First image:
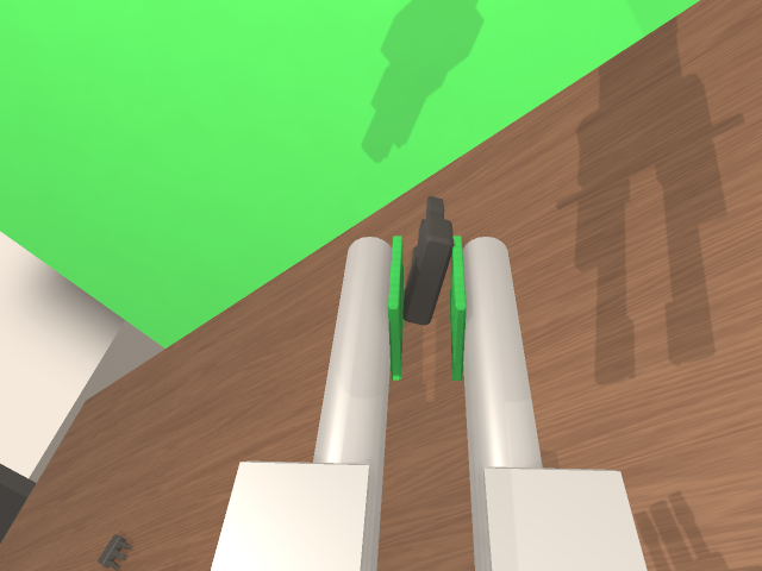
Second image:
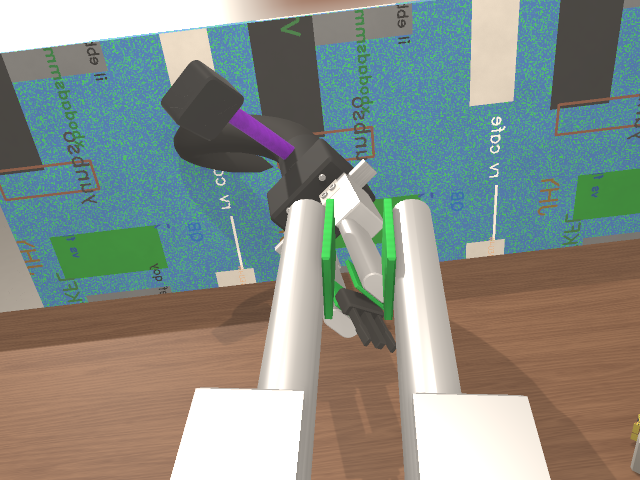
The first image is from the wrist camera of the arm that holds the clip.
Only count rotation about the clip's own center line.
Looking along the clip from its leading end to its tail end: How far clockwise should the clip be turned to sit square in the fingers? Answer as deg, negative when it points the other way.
15
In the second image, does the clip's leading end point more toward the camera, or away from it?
Toward
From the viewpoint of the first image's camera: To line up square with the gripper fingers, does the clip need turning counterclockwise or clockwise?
Counterclockwise
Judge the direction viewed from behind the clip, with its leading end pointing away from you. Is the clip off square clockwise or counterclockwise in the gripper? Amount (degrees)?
Clockwise, 15°
